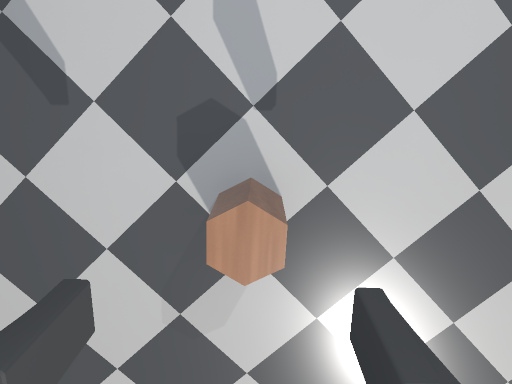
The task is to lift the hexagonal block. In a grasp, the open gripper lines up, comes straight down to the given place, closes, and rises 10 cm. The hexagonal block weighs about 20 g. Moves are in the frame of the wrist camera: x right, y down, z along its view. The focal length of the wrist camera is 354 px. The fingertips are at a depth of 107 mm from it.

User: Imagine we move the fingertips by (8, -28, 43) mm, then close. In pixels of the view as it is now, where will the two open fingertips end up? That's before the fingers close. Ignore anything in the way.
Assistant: (159, 208) and (343, 213)

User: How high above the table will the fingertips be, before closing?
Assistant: 24 mm

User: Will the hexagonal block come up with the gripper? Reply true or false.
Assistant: true

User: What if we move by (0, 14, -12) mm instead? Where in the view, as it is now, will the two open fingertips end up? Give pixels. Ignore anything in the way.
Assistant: (72, 374) and (364, 383)
